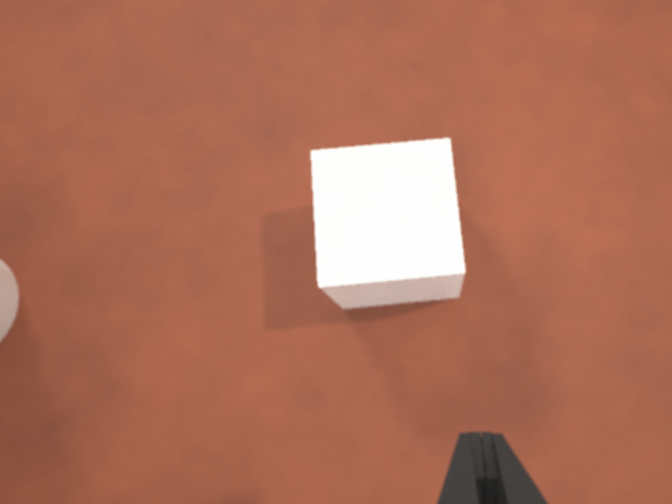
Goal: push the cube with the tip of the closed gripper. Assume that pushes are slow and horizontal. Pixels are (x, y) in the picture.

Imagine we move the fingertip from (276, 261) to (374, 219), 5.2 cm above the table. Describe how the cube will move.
It slides along with almost no turn.
